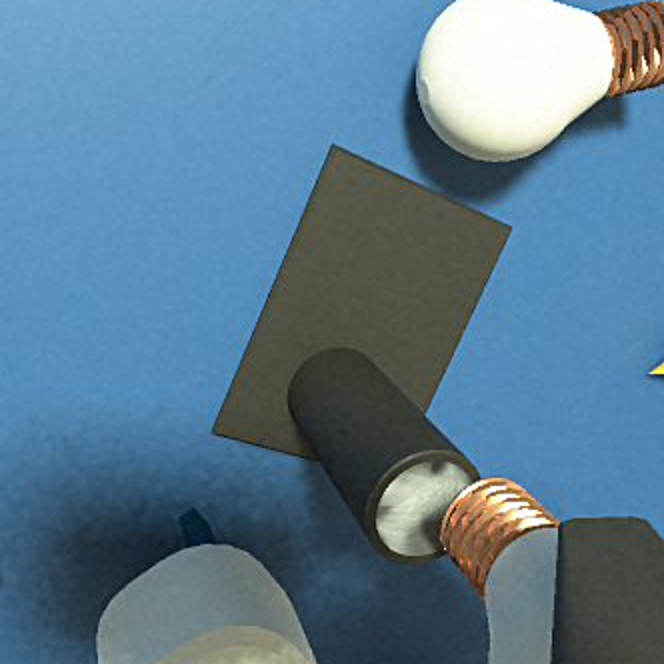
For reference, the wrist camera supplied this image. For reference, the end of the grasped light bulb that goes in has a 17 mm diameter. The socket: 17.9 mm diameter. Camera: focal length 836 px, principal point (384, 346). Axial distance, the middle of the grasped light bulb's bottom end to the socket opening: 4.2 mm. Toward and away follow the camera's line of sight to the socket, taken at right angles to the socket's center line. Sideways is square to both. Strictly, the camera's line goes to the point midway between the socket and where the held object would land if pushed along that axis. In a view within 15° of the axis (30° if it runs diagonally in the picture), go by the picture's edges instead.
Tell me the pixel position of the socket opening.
(426, 509)
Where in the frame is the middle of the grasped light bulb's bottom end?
(483, 519)
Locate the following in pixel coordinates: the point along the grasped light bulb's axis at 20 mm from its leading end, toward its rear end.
(546, 589)
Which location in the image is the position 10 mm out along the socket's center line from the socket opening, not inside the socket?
(452, 541)
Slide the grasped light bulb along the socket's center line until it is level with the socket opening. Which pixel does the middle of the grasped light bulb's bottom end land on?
(472, 507)
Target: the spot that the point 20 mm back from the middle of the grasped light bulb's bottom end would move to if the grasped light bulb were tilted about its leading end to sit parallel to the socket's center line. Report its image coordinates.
(546, 589)
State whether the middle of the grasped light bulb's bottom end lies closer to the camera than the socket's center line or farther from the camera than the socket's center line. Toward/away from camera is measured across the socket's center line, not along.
Farther
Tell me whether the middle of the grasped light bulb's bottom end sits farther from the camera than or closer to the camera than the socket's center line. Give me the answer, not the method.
Farther
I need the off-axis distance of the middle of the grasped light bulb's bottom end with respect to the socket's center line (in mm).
8.7 mm
